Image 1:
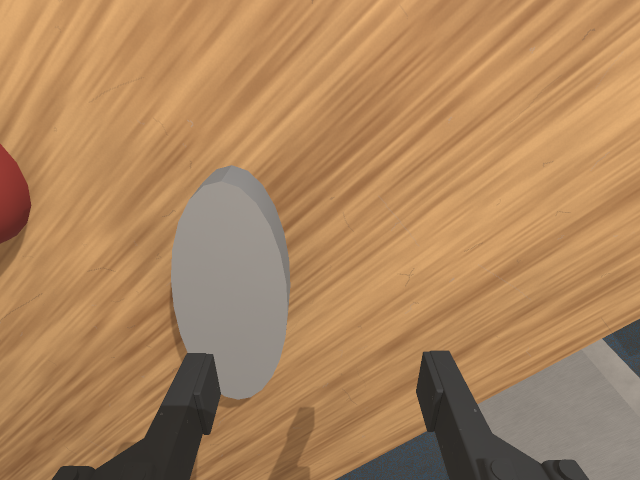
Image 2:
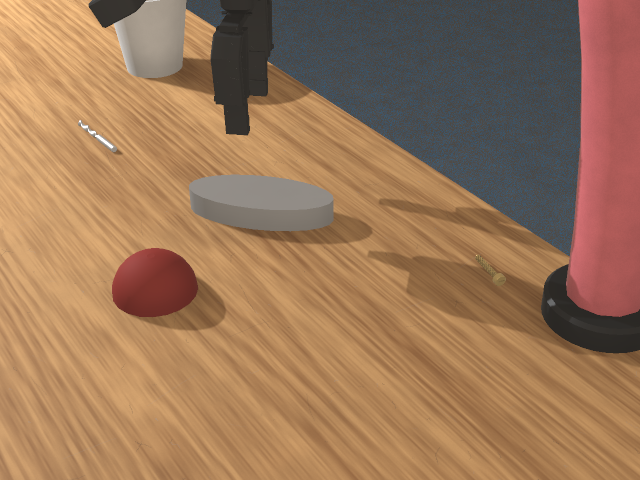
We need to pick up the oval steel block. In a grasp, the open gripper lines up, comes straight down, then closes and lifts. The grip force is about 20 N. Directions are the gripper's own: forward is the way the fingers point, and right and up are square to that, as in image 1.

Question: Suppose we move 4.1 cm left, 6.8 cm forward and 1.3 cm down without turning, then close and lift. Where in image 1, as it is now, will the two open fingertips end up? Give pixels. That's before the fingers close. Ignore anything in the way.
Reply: [171, 284] and [302, 283]

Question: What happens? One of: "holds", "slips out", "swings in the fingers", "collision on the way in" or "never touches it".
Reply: holds

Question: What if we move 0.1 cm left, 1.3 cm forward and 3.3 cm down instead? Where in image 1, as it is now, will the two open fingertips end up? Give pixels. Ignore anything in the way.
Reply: [234, 405] and [398, 404]

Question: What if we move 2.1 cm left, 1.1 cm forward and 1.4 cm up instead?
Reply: [157, 319] and [354, 317]
